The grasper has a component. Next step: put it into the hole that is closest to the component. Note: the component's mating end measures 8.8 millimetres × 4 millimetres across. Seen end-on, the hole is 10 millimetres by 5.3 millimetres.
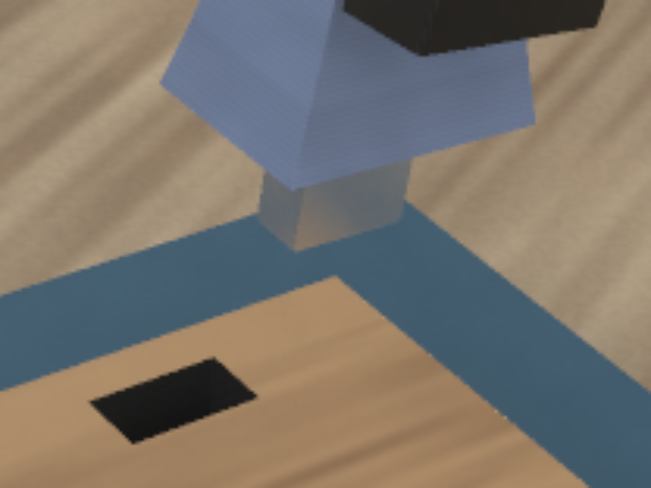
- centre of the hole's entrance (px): (174, 399)
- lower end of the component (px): (328, 222)
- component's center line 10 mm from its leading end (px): (352, 88)
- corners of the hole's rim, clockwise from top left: (88, 401), (214, 356), (259, 397), (132, 444)
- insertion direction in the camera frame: [-0.16, 0.88, 0.44]
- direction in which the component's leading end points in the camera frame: [-0.19, 0.89, 0.41]
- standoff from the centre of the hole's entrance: 14.2 mm
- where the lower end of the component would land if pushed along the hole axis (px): (305, 400)

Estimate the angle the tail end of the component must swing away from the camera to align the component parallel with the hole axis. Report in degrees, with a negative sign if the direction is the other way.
-2

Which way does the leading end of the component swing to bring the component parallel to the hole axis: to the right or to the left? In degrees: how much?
2° right

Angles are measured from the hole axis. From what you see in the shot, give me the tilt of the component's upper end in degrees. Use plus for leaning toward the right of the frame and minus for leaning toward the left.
2°

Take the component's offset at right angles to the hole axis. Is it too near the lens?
No

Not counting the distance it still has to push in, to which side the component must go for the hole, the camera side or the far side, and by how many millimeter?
To the camera side, 1.3 mm.
